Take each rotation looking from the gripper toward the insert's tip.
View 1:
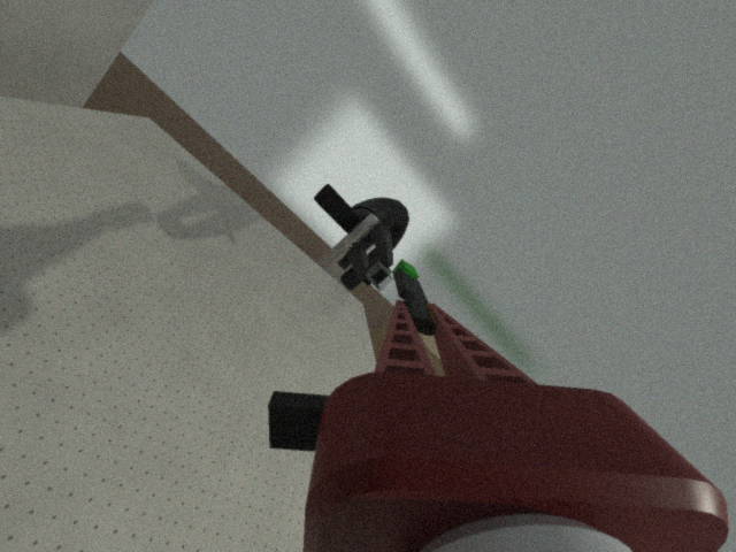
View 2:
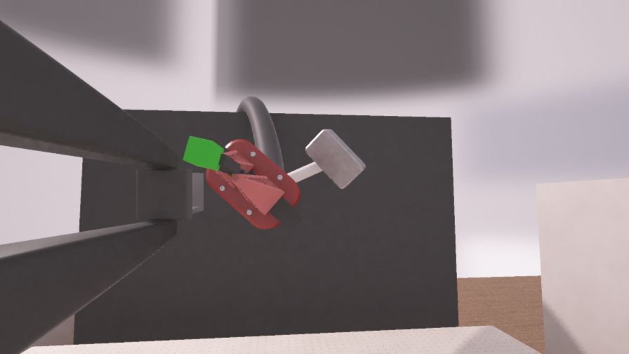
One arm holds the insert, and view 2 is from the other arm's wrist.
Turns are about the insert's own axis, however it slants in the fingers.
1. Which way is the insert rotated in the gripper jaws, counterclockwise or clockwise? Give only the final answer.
Clockwise
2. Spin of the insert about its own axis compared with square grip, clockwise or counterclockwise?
Clockwise
